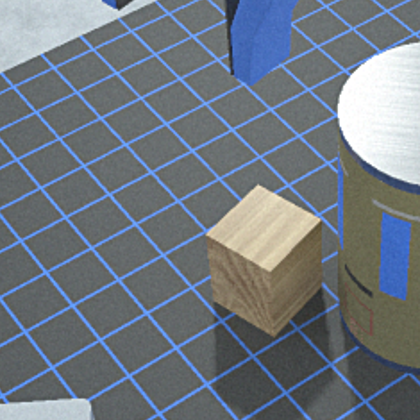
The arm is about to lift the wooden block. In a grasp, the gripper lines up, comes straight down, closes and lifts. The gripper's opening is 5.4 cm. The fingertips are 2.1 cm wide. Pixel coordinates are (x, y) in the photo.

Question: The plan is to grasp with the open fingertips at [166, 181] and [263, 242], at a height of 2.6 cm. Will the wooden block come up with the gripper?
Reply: No.
